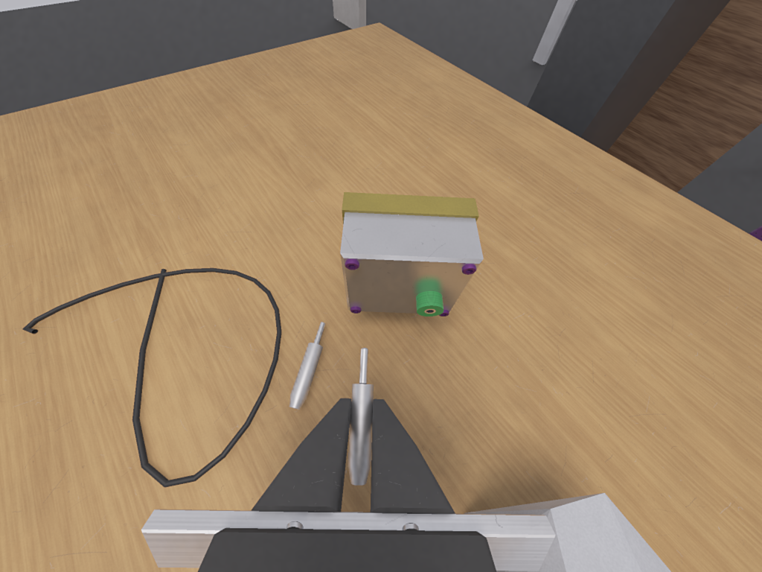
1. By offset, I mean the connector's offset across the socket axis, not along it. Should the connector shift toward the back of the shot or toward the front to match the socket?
Toward the back
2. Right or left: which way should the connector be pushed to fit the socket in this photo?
It should be pushed to the right.
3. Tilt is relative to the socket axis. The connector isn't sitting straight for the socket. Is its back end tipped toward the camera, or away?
Away
